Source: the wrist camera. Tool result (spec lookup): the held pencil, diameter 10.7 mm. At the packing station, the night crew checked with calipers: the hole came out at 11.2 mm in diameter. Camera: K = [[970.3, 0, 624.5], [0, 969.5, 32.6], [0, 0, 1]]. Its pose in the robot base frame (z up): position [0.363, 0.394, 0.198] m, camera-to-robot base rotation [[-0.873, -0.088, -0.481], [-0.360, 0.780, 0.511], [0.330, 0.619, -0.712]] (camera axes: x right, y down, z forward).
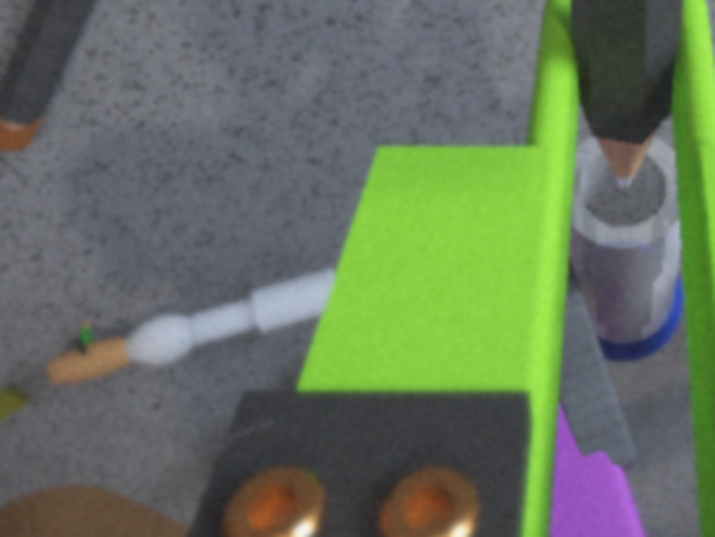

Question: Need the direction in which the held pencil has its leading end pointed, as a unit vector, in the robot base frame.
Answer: [-0.45, 0.86, -0.25]
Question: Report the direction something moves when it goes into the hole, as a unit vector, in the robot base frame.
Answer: [-0.45, 0.86, -0.25]
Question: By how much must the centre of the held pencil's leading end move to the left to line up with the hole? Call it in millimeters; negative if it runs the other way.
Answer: 0.1
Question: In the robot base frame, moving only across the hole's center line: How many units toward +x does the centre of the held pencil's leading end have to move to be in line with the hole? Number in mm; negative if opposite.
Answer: 0.1
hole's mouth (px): (623, 186)
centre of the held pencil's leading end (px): (624, 184)
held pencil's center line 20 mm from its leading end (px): (624, 108)
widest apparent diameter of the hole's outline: 87 px
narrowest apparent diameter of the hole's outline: 79 px
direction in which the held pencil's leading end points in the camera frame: [0.00, 0.55, 0.83]
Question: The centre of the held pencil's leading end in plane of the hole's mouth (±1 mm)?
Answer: yes
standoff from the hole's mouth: 0.2 mm
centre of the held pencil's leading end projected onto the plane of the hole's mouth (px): (624, 185)
